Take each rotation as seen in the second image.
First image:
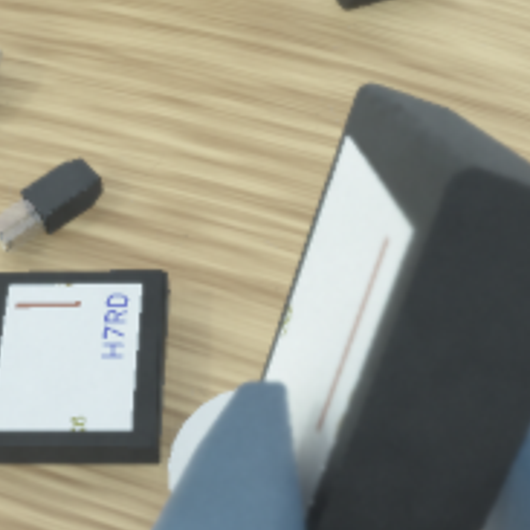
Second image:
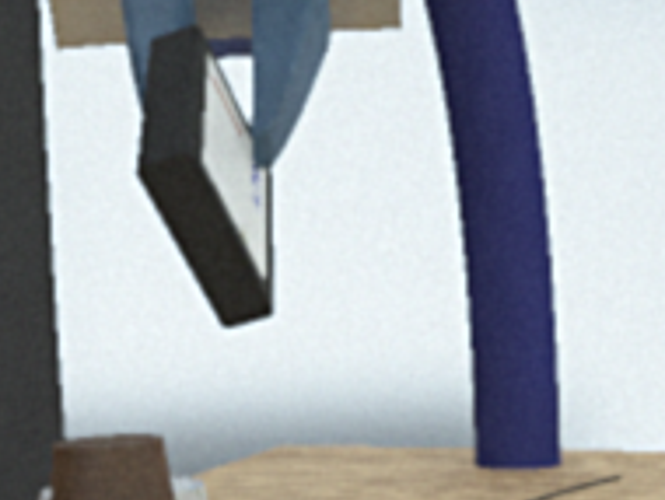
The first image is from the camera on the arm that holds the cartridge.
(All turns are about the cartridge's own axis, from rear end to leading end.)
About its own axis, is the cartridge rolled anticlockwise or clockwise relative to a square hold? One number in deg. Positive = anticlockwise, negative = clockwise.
17
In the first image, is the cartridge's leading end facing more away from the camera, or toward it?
away
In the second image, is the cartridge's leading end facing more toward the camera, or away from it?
toward
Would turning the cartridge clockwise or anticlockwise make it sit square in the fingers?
clockwise
